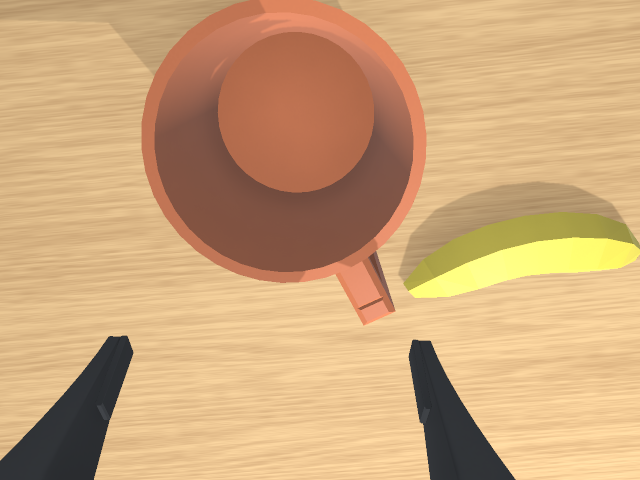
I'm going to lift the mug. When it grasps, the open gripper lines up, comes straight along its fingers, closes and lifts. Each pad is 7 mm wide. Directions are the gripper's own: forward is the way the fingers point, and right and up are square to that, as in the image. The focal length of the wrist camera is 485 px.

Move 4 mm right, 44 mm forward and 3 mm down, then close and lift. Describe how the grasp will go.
It's held firmly, and lifts cleanly.

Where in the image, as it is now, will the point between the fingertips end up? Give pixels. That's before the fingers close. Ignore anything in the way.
[293, 245]

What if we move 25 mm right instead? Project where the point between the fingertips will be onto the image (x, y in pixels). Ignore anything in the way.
[366, 346]

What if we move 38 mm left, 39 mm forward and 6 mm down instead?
[167, 260]

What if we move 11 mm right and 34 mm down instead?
[311, 413]

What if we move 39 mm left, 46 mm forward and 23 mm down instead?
[176, 280]
